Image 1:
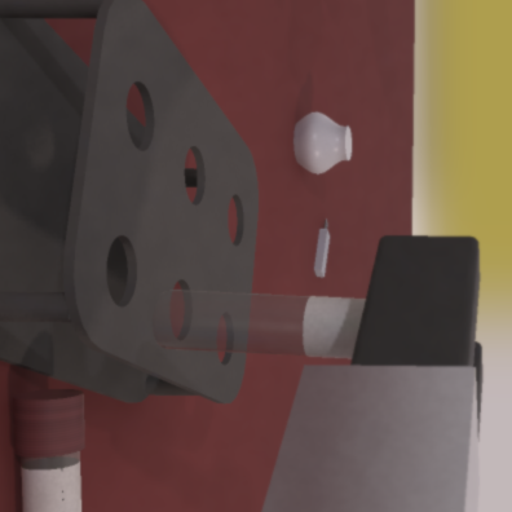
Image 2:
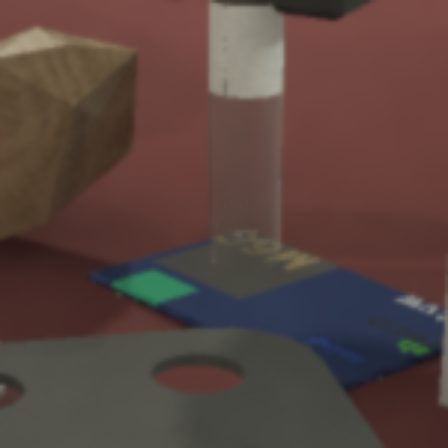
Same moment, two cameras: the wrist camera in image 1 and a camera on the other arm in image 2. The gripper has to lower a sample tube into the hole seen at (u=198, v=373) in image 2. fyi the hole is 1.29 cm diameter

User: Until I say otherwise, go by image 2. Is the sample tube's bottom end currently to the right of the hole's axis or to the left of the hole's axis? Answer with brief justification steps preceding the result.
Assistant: Tip at (244, 260), hole at (198, 373)
Gap along the axis ≈ 11.8 mm
Pushed straight in, it lands at (241, 338)
Its miss has a component of 42.4 px to the right
Scale that way ≈ 7.17 px/mm
Offset = 42.4 / 7.17 = 5.9 mm
Answer: Right

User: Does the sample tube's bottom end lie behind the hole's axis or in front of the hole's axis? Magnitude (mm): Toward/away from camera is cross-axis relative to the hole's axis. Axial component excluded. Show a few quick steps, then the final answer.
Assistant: Image 2: tip at (244, 260), hole at (198, 373)
Image 1: tip at (163, 318), hole at (122, 271)
Let g be the gap along the axis, d the offset away from image 2's camera, and s the offset to the right in image 2
s ≈ 5.9 mm
In image 2 it looks 15.9 mm out along the axis: 0.91 g + 0.41 d - 0.01 s = 15.9
In image 1 it looks 7.9 mm across the axis (down is positive): 0.87 d - 0.5 s = 7.9
Solving: g = 11.9 mm, d = 12.5 mm
Answer: 12.5 mm behind

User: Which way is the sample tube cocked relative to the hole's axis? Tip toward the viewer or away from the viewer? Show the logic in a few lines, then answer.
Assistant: If it were straight, the sample tube would be seen about 69° from end-on
It's seen about 71° from end-on
Its tail end leans 71 - 69 = 2° away from the viewer, so its tip points toward the viewer
Answer: Toward

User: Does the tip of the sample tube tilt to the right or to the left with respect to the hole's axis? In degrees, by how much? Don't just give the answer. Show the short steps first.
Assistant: Tip at (244, 260)
30 mm back along its center line: (245, 51)
If it were straight, that would be at (250, 52)
The difference has a component of 4.8 px to the left
At about 7.41 px/mm, that's 4.8 / 7.41 = 0.6 mm
Its tail end leans asin(0.6 / 30) = 1° that way, so its tip points to the right
Answer: 1 degree right
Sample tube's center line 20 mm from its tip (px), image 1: (281, 324)
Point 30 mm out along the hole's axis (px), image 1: (288, 272)
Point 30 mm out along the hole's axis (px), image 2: (203, 164)
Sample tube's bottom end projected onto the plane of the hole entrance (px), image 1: (93, 318)

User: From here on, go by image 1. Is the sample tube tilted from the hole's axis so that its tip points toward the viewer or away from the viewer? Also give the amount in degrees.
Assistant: 0 degrees
